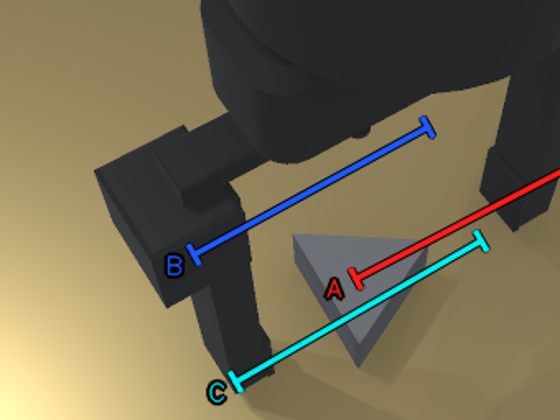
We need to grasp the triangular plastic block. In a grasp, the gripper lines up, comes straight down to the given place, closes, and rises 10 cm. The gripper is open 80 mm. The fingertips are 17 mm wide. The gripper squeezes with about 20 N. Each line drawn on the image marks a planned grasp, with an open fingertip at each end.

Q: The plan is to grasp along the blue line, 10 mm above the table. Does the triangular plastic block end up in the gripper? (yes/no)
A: no
